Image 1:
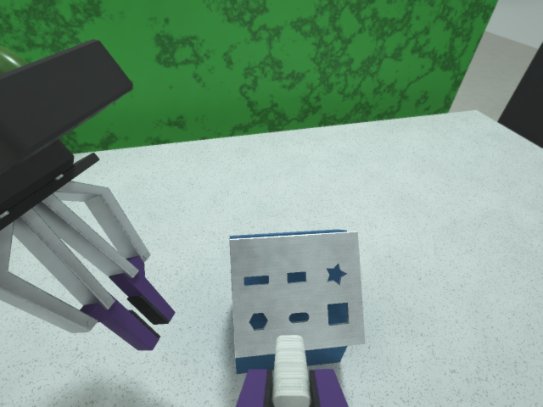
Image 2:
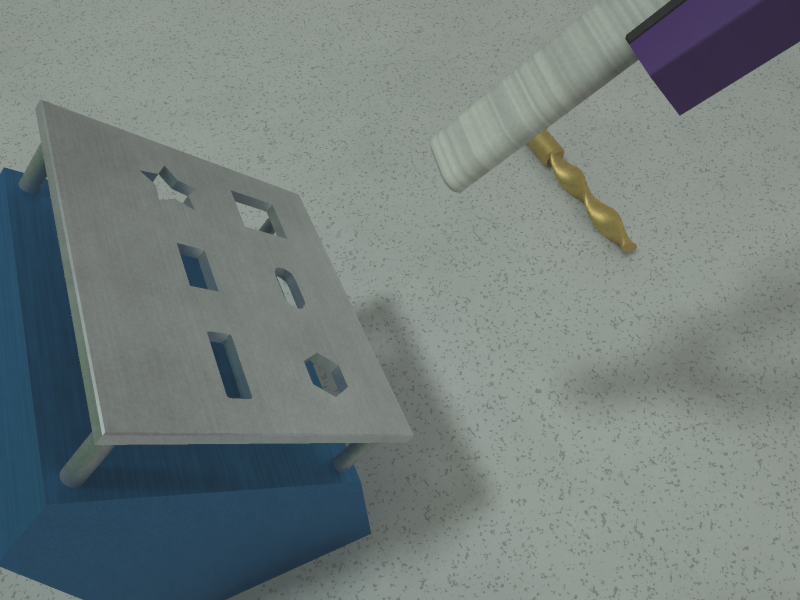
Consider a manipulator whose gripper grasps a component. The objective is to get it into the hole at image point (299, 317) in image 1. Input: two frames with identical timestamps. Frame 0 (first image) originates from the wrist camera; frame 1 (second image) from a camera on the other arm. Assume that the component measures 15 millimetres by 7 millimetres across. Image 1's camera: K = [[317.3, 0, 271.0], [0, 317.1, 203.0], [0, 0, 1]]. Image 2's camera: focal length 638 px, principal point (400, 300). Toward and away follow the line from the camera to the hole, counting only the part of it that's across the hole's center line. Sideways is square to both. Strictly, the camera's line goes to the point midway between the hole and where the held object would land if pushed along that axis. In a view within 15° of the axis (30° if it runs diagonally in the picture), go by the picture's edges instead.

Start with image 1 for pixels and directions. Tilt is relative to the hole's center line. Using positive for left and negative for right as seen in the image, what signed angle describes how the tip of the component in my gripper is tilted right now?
-9°
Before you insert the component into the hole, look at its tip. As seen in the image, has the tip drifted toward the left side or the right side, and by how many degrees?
The right side, 9 degrees
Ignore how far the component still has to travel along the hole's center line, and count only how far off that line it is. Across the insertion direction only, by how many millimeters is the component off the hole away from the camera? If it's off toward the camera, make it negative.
-14.3 mm
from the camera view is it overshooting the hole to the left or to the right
to the left
